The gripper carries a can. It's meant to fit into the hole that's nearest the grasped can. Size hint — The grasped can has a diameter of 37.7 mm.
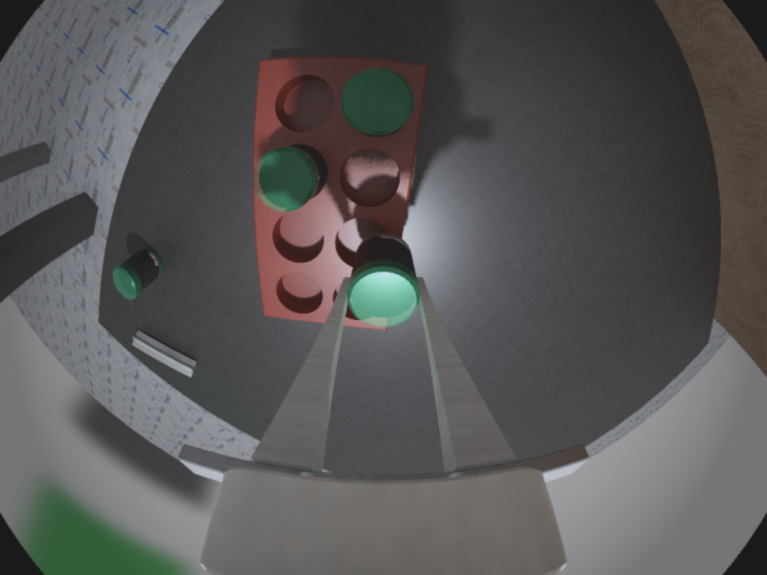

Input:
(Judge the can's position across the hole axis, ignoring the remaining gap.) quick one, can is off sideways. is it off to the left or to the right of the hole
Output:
to the right
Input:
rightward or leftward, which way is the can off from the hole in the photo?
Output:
rightward
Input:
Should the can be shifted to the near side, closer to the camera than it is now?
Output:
Yes
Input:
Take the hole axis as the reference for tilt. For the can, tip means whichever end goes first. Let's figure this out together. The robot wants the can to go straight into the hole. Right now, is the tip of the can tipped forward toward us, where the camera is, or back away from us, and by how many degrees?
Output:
Forward toward us, 2 degrees.
